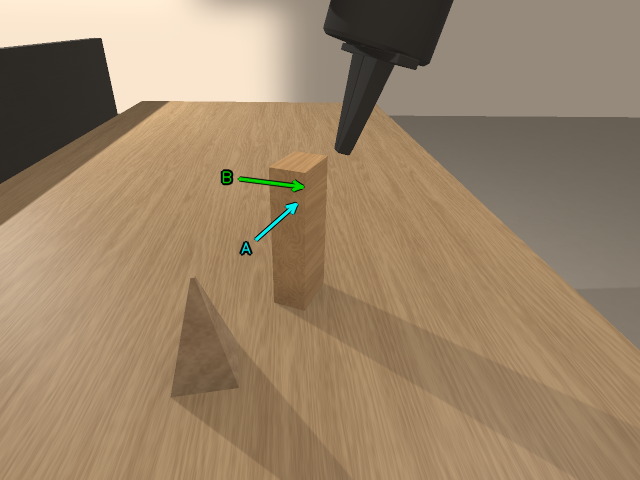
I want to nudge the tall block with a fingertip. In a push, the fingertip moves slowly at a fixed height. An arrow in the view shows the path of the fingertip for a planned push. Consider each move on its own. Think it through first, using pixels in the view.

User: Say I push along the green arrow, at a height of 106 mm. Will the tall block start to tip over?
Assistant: Center of mass: [299, 232]
Path: [240, 179] to [301, 186]
The push is 106 mm up, and the edge of the base is 16 mm past the center of mass.
Tipping takes table friction over about 0.2, and most tables have more.
Answer: Yes

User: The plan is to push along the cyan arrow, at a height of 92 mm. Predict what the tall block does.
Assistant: Center of mass: [299, 232]
Path: [256, 239] to [295, 204]
The push is 92 mm up, and the edge of the base is 23 mm past the center of mass.
Tipping takes table friction over about 0.2, and most tables have more.
Answer: It starts to tip over.
